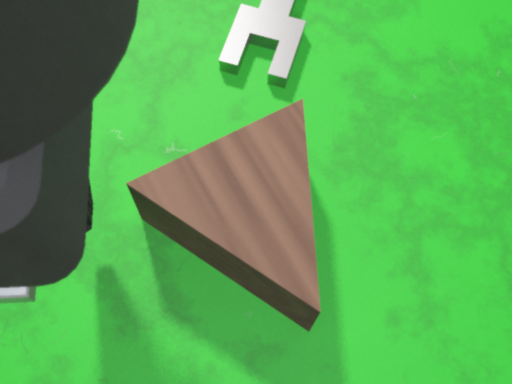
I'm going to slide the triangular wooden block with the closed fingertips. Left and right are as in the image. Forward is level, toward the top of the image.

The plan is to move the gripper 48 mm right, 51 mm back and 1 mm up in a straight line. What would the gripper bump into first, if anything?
Nothing
